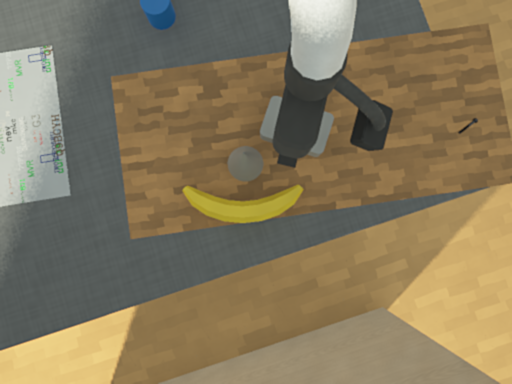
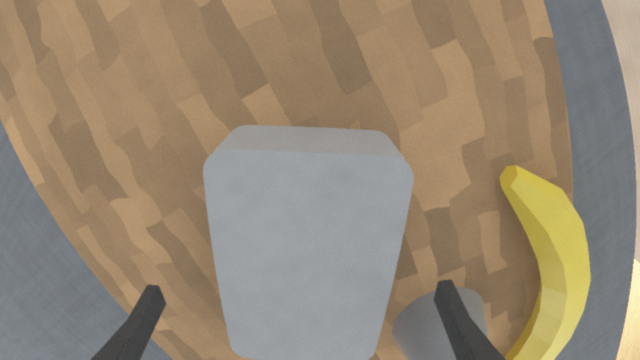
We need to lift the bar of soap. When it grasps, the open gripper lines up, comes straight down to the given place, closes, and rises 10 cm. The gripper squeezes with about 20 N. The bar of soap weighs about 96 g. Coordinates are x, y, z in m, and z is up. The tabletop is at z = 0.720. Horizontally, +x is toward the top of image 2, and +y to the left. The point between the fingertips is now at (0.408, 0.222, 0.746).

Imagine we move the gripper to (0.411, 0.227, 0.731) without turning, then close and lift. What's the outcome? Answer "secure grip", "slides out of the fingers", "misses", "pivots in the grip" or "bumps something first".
secure grip
